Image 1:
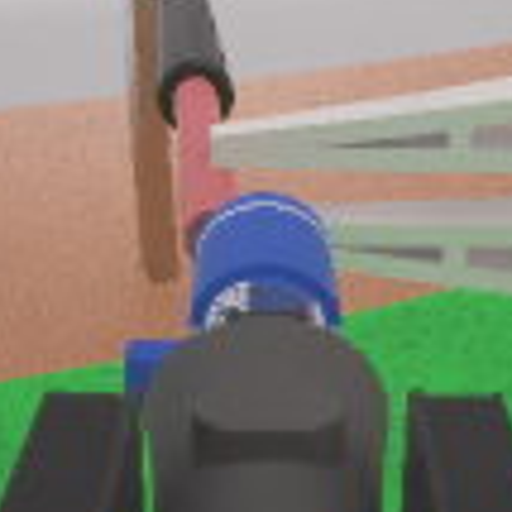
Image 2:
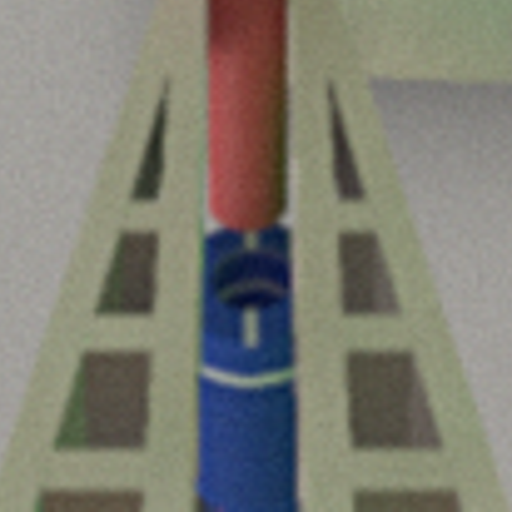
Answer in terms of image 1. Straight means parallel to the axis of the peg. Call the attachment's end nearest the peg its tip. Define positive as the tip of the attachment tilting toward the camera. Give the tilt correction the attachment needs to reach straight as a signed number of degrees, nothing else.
-2
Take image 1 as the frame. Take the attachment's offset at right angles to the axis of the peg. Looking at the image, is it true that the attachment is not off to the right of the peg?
No
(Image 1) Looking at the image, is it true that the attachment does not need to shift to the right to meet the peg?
Yes
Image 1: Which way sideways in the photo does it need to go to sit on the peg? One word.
left
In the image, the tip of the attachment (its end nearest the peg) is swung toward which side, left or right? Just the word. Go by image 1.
right
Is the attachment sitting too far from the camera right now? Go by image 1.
Yes
